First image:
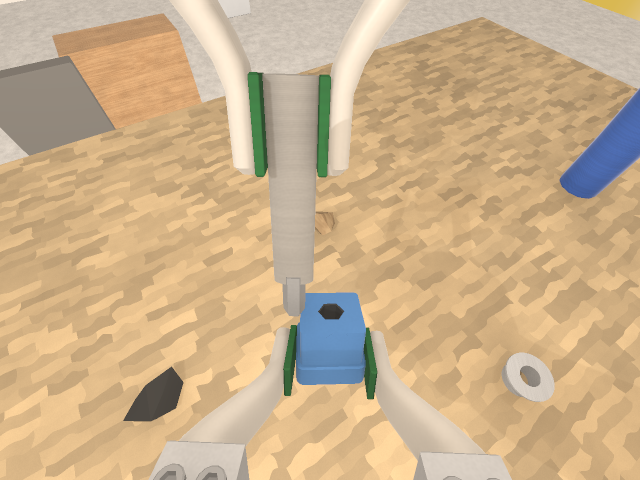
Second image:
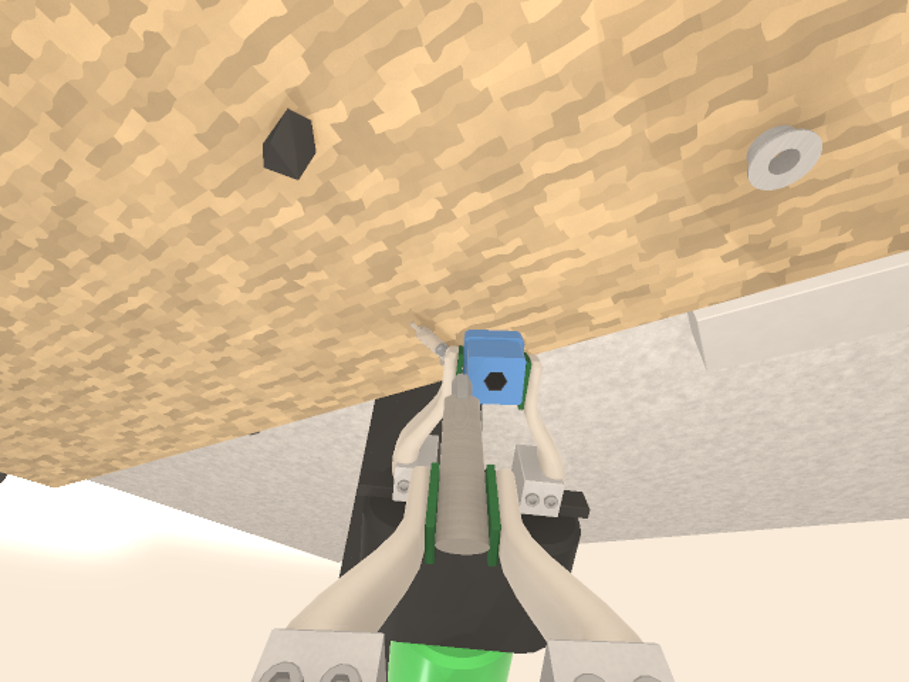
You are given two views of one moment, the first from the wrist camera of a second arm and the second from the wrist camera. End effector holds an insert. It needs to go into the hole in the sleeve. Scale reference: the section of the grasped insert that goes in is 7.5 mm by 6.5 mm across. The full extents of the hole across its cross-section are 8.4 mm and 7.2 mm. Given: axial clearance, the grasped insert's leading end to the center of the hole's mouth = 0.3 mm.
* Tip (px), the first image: [294, 310]
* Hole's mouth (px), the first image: [331, 311]
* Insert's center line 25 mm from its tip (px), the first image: [293, 251]
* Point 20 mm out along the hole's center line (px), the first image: [334, 263]
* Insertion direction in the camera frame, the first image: [-0.03, 0.87, 0.48]
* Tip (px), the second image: [461, 379]
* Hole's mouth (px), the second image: [495, 381]
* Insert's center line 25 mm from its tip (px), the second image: [462, 420]
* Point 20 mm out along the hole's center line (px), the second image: [499, 410]
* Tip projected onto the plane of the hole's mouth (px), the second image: [461, 379]
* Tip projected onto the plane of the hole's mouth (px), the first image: [294, 311]

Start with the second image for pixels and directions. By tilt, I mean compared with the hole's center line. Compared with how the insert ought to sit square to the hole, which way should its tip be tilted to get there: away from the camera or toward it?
Away from the camera

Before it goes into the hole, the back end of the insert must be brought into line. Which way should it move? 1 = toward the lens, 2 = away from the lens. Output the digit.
1

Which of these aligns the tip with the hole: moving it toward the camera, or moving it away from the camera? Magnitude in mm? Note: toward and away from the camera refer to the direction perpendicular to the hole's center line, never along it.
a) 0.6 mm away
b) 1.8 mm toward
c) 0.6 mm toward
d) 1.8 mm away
d
